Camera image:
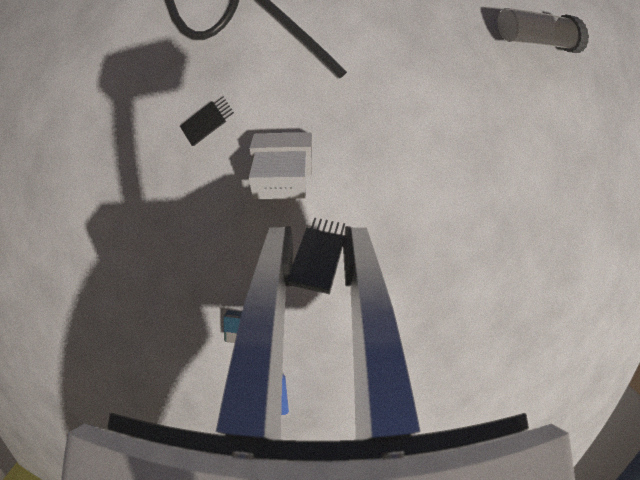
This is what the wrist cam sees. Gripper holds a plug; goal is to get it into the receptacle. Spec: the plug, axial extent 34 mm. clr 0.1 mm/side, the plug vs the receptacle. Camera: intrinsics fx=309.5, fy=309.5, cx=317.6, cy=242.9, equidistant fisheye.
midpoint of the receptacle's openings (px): (277, 188)
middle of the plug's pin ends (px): (329, 221)
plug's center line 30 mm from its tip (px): (311, 279)
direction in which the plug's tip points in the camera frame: [0.25, -0.76, 0.60]
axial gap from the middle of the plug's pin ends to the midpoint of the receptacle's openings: 25 mm
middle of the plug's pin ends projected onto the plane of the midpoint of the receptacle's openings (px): (328, 181)

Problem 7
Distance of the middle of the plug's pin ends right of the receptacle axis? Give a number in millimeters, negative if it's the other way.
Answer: +25

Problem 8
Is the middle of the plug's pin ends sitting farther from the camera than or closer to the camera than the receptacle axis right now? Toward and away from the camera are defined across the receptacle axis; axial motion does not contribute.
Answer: closer

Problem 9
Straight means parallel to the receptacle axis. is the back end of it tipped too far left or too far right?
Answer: left

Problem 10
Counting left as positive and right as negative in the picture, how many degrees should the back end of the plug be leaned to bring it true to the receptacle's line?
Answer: -15°
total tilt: 15 deg
